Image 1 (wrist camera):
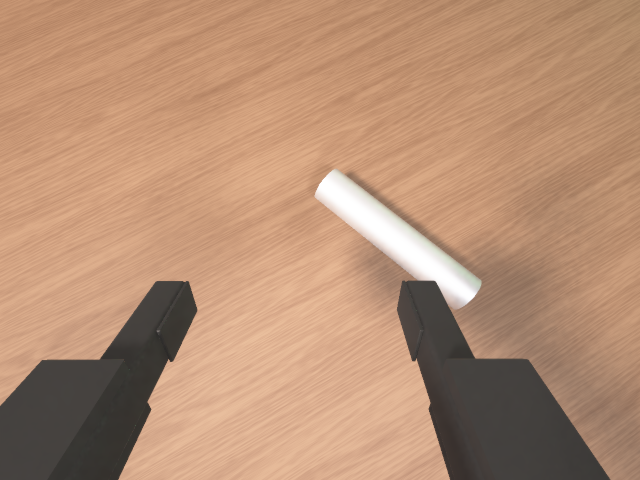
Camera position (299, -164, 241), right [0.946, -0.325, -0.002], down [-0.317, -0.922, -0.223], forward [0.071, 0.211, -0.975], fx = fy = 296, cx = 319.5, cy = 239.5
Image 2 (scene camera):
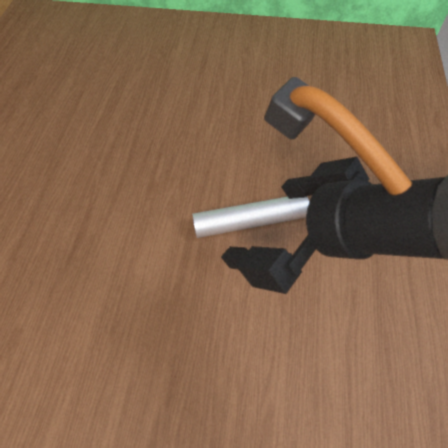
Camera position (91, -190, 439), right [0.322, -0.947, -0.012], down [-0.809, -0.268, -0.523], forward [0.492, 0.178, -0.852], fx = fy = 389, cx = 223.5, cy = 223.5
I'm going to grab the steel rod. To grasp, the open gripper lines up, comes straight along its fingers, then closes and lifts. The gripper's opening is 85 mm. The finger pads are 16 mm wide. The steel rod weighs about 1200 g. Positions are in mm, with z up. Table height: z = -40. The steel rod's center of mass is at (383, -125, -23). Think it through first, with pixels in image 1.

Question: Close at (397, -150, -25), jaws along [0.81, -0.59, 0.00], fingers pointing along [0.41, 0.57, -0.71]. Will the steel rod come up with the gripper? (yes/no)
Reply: Open fingertips: (372, 243) and (464, 270)
Their height above the table: 15 mm
Way in: a finger hits the steel rod at (469, 301).
Answer: no
